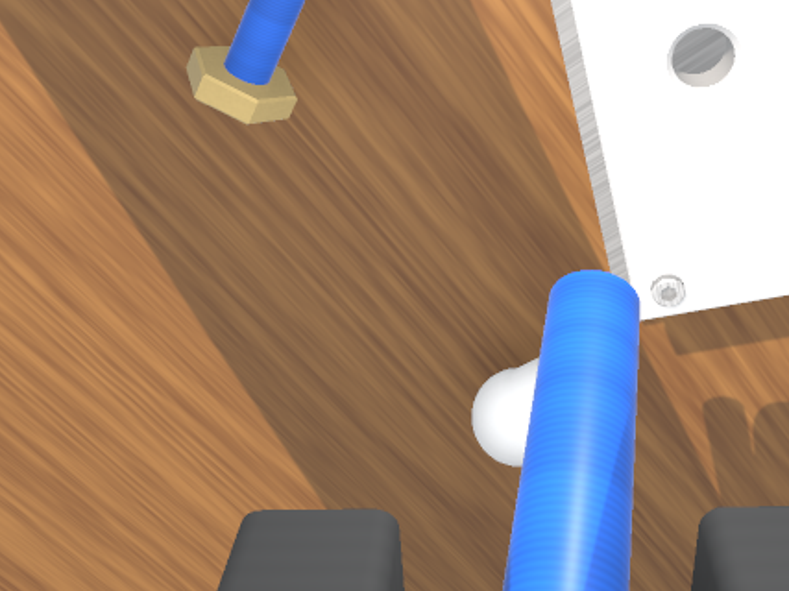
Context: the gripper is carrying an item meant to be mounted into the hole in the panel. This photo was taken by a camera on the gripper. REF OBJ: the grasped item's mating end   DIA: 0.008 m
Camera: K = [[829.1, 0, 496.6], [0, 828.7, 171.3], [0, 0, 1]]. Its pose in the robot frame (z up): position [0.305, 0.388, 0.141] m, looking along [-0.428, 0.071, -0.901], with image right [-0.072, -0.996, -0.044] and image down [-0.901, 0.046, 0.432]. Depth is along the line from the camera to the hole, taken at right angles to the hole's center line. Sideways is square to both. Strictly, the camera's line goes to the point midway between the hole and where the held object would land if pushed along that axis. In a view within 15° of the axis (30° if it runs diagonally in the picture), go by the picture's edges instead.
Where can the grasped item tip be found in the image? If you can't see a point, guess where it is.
(594, 303)
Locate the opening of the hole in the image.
(704, 60)
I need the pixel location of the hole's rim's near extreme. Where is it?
(696, 31)
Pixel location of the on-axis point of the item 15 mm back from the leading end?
(579, 450)
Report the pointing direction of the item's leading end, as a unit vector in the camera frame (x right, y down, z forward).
[0.16, -0.60, 0.78]
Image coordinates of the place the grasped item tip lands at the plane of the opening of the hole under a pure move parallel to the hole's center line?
(572, 102)
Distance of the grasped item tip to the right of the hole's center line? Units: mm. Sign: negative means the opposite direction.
-19.0
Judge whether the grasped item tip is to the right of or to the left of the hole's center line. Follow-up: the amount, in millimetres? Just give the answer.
19.0 mm left
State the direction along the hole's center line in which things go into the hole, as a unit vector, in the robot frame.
[0.00, 0.00, -1.00]
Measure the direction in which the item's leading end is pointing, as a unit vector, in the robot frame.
[0.19, -0.14, -0.97]
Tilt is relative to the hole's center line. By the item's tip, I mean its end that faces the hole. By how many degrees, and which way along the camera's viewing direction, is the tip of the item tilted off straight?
9° toward the camera
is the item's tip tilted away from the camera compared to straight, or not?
no
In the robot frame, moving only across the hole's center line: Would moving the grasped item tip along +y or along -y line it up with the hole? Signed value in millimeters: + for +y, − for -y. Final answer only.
-18.3
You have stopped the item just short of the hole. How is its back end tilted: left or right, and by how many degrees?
Left, 11°
